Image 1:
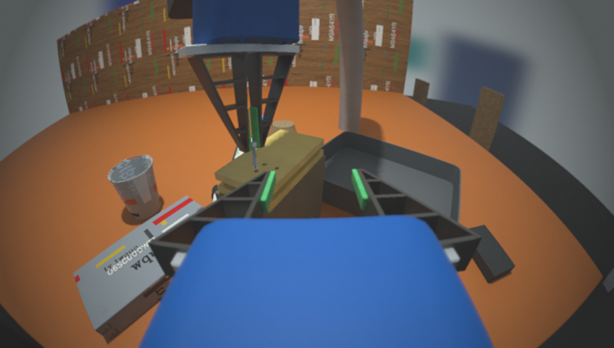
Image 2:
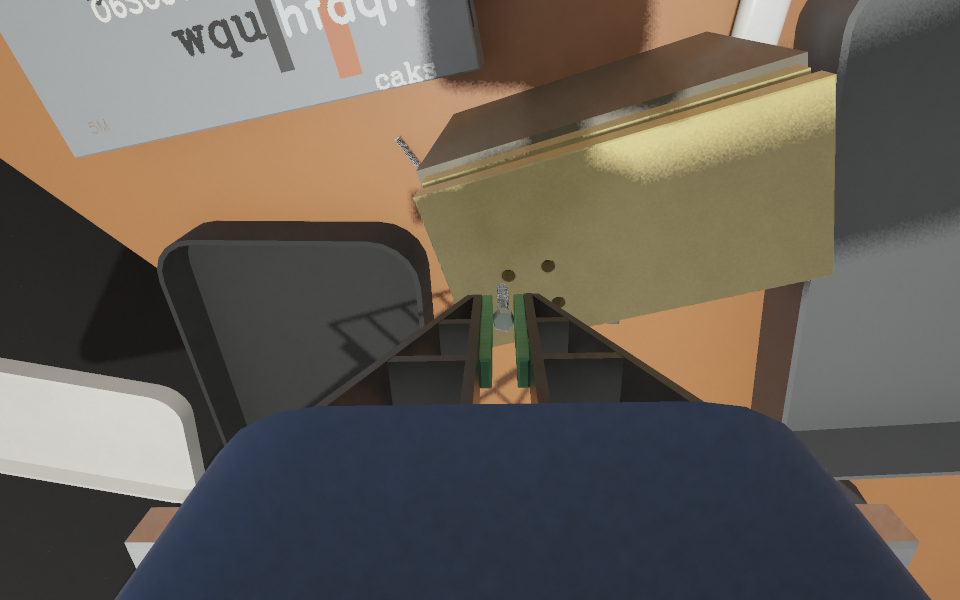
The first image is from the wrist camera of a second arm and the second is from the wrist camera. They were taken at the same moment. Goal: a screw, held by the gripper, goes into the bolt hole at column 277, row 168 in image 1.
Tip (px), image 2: (502, 288)
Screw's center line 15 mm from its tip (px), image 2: (503, 313)
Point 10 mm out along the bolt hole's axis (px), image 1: (276, 156)
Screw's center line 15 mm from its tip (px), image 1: (253, 148)
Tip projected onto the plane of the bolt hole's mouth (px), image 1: (255, 172)
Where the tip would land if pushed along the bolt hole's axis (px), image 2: (503, 281)
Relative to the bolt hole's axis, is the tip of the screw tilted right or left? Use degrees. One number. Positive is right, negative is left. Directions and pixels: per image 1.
1
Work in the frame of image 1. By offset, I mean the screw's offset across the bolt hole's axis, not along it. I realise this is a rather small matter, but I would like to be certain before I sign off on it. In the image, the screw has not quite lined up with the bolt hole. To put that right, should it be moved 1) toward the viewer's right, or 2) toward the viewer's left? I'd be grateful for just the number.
1
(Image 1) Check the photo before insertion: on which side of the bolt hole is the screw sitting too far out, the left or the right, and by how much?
The left, 16.2 mm
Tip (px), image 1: (255, 168)
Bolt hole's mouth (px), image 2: (558, 303)
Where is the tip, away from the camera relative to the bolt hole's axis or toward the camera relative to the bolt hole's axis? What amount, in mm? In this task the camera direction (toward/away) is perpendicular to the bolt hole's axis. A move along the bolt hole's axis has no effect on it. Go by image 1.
Toward, 4.1 mm
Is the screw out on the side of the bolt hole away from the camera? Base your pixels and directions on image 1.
No
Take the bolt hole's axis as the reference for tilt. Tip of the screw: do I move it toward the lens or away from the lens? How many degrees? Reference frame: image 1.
Away from the lens, 6°
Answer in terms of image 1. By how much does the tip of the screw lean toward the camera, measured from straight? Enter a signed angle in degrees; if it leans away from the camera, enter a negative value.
6°
